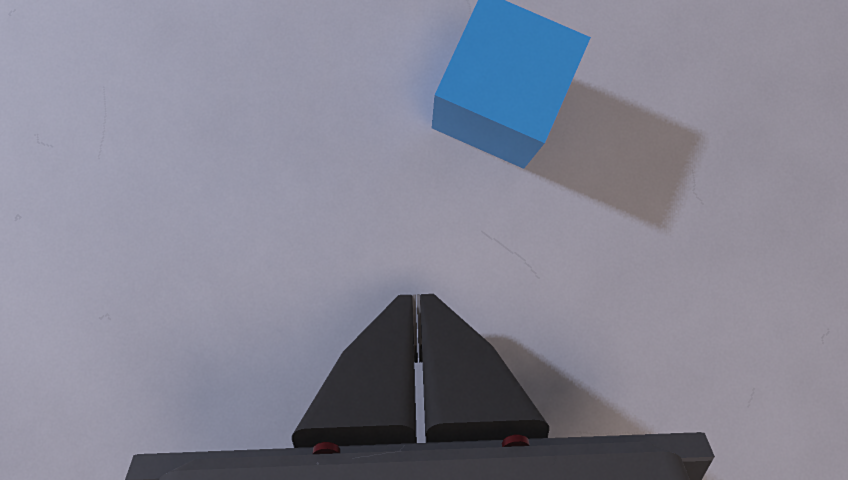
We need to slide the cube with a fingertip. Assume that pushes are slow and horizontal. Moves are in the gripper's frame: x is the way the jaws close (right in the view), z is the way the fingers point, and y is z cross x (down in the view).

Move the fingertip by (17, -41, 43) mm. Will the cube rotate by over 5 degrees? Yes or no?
Yes
